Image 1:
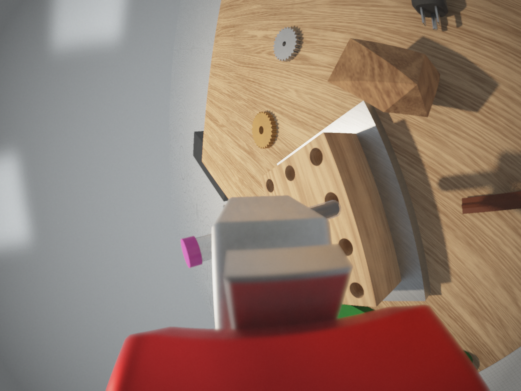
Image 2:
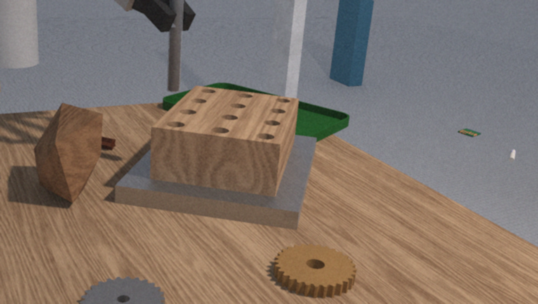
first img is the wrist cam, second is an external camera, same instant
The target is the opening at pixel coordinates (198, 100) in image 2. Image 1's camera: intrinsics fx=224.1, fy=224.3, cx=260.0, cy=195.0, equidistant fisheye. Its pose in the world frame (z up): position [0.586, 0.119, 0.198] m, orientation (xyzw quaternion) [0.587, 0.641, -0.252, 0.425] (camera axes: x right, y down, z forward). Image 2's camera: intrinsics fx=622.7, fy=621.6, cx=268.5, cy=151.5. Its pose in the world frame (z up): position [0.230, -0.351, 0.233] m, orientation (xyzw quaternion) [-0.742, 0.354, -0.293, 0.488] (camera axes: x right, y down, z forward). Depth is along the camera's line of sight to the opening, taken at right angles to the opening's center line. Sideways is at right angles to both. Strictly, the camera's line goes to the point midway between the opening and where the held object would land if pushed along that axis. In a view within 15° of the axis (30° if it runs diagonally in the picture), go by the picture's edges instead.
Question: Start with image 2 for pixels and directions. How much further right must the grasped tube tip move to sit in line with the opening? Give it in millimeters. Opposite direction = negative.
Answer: 24
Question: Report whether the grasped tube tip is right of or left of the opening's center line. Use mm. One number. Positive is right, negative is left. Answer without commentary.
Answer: -24
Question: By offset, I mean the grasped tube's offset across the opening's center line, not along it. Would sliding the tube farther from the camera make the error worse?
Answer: No
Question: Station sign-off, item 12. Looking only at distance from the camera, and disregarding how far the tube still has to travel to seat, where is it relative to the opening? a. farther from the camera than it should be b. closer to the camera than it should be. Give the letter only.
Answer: b
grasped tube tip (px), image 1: [335, 208]
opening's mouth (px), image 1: [345, 247]
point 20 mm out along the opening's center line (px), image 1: [329, 256]
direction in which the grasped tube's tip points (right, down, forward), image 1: [0.84, -0.17, 0.51]
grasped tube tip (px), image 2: [173, 91]
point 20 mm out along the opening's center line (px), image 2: [199, 80]
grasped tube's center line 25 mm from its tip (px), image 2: [174, 63]
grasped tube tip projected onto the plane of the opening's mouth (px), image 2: [172, 107]
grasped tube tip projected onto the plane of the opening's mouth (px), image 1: [348, 203]
